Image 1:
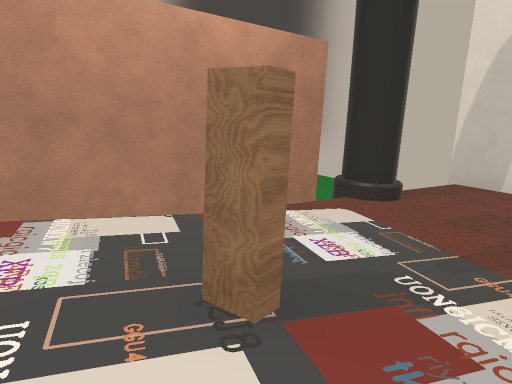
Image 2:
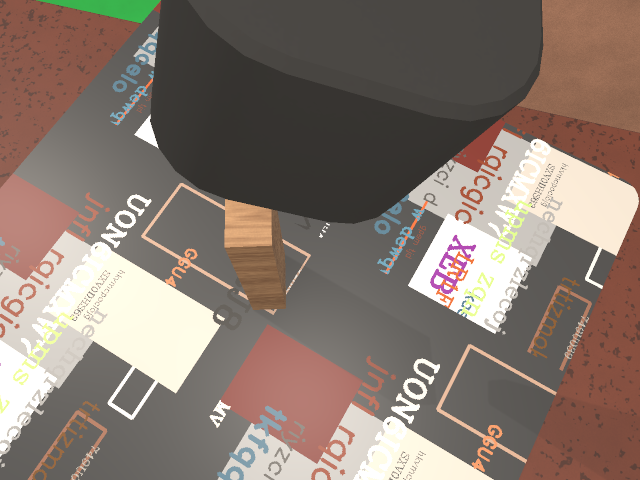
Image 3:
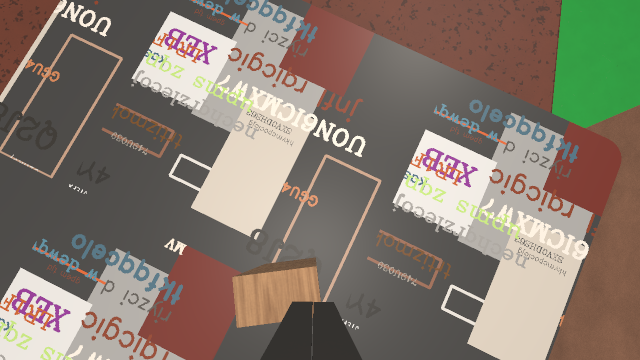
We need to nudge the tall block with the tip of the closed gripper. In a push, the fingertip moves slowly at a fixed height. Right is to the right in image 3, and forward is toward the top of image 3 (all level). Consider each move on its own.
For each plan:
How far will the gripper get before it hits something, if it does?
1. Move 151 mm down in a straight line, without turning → About 49 mm
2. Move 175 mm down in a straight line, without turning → About 49 mm
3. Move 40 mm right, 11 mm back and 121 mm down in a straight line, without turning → All the way
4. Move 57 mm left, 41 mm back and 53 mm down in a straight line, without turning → All the way
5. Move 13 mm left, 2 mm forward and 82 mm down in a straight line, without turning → About 50 mm
